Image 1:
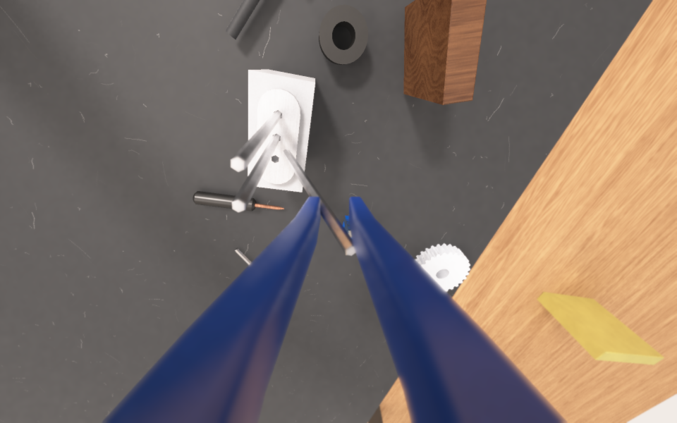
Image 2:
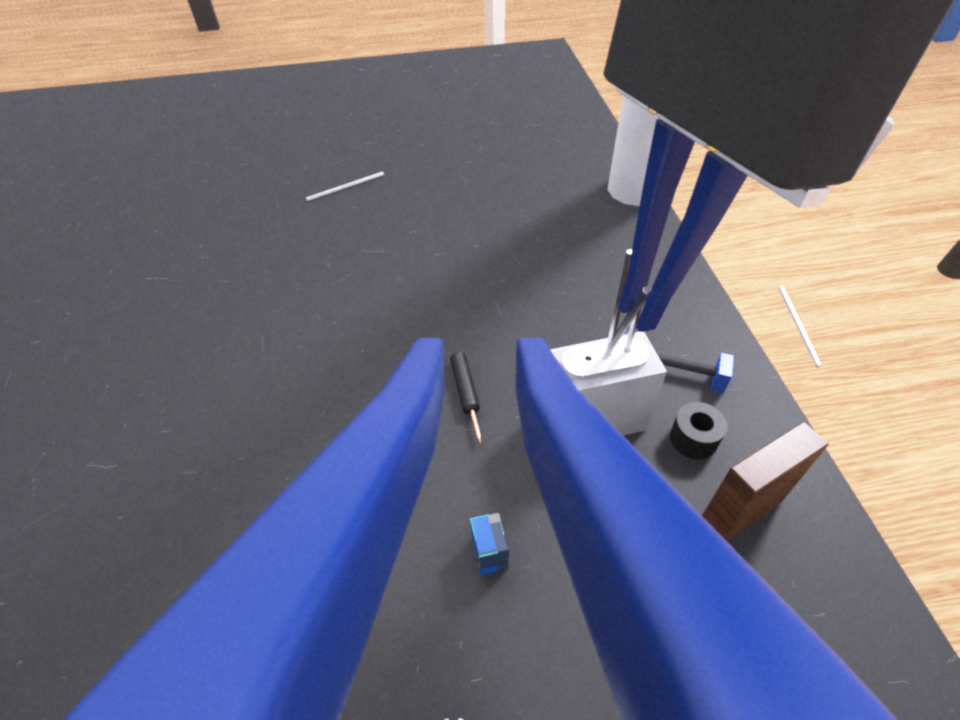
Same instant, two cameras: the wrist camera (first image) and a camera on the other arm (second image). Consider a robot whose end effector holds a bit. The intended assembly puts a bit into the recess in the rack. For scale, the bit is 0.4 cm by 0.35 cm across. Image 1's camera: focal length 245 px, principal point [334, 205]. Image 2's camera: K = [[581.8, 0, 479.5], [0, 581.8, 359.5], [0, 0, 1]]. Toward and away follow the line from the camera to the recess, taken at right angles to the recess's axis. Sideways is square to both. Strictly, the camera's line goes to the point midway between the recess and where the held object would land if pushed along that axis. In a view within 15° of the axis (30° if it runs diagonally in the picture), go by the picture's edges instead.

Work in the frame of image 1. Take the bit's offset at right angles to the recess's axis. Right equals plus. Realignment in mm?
-4.0 mm

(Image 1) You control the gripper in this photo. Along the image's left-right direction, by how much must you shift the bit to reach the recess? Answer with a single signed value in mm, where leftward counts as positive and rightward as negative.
+4.0 mm

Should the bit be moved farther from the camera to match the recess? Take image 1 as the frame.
Yes

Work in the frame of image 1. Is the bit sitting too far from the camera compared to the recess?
No

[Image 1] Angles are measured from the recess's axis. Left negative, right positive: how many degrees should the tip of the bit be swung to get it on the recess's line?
18°

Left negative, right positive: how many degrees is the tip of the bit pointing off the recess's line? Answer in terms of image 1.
-18°
